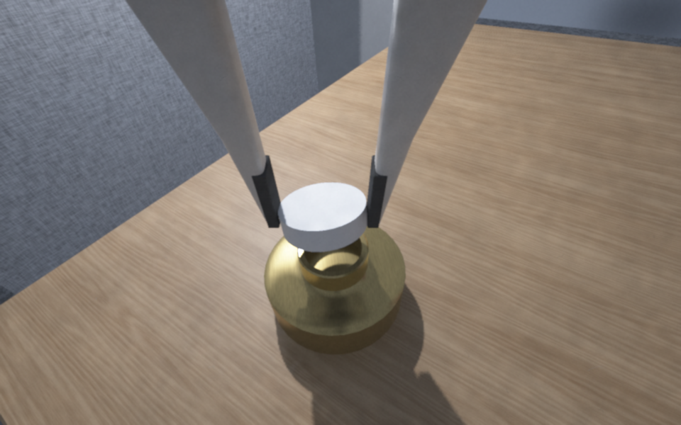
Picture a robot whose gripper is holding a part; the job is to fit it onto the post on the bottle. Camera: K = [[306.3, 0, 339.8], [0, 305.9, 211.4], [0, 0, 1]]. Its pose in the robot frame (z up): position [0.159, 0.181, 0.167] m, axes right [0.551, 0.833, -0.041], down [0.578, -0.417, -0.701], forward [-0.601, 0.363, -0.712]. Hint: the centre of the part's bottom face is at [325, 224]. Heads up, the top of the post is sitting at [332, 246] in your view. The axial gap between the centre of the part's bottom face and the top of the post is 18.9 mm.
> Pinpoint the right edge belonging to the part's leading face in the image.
[366, 218]
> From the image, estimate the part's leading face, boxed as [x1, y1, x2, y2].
[283, 201, 367, 252]
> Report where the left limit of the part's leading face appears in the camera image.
[283, 230]
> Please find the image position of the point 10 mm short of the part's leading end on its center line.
[322, 208]
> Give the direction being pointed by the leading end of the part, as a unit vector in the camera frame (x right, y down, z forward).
[0.10, 0.83, 0.55]
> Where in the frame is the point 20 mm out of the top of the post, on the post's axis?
[330, 222]
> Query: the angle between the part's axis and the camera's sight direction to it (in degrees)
54.5°
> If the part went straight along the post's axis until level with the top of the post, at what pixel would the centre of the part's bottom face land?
[327, 246]
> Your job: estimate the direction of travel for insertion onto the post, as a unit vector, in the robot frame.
[0.00, 0.00, -1.00]
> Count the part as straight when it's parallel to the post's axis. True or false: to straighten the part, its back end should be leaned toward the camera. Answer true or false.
true
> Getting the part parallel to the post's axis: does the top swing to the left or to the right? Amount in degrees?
Right, 2.4°
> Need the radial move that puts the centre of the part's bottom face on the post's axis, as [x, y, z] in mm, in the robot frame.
[1.6, 2.3, 0.0]
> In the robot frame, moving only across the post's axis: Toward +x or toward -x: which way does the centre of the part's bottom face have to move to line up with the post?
+x
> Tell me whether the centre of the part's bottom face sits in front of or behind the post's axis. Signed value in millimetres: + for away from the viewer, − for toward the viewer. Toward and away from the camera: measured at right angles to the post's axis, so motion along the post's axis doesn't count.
0.4
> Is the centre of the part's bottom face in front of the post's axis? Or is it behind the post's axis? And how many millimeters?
Behind, 0.4 mm
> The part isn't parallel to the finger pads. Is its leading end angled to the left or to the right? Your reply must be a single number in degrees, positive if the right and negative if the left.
5.9
